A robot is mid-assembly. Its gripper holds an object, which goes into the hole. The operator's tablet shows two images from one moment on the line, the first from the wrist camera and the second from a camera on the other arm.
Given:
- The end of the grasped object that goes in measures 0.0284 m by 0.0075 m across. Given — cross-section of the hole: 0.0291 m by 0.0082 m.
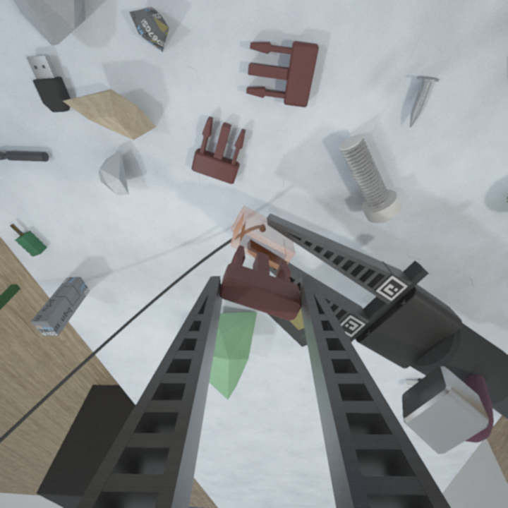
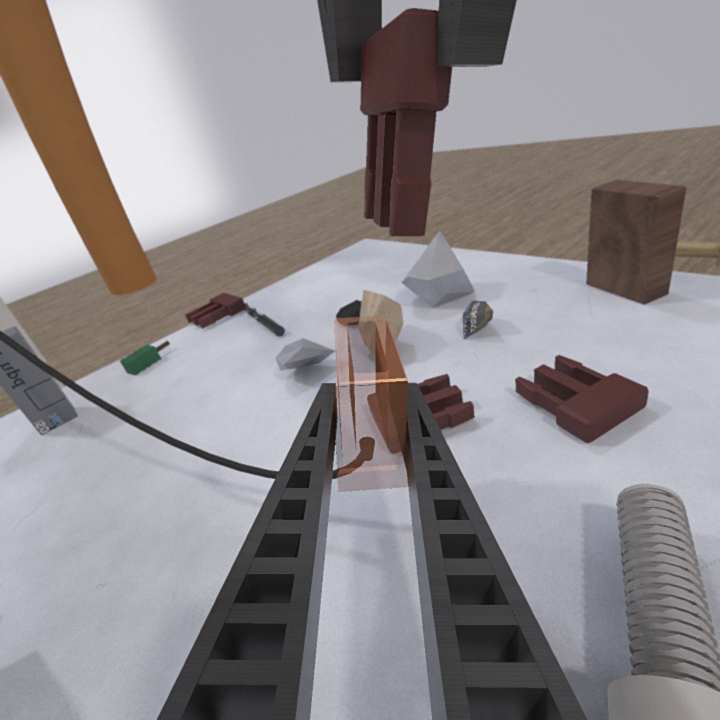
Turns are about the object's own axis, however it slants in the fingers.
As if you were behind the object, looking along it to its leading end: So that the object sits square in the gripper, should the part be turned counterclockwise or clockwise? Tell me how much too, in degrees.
21° counterclockwise
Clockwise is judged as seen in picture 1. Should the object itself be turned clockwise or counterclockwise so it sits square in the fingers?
Counterclockwise
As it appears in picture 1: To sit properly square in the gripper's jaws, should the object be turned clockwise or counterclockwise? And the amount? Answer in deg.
21° counterclockwise
